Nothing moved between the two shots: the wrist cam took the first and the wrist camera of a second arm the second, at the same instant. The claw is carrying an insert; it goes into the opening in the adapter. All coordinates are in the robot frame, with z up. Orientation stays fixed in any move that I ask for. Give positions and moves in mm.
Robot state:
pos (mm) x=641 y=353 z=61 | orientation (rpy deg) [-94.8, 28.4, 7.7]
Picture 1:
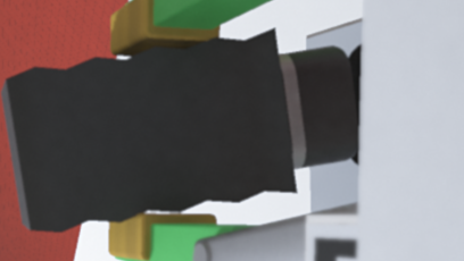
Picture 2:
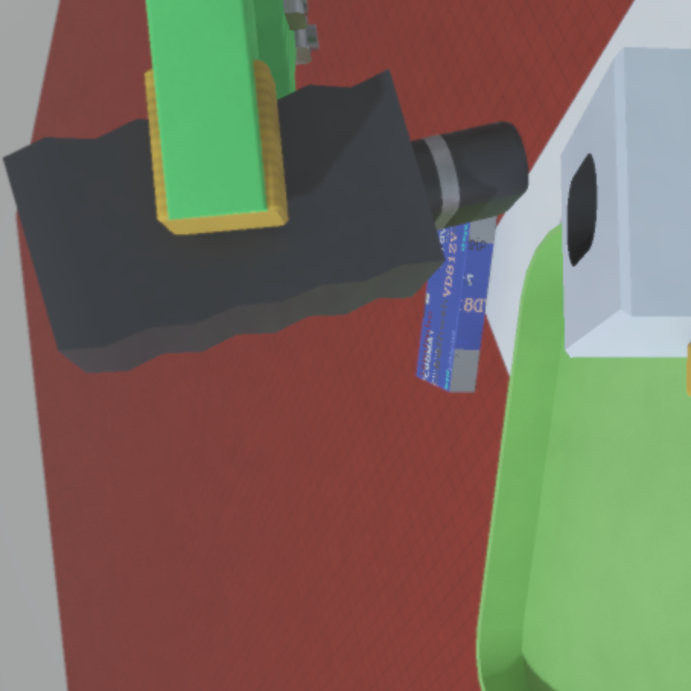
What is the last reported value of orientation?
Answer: [-94.8, 28.4, 7.7]
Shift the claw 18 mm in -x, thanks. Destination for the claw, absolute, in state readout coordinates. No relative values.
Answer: x=623 y=353 z=61
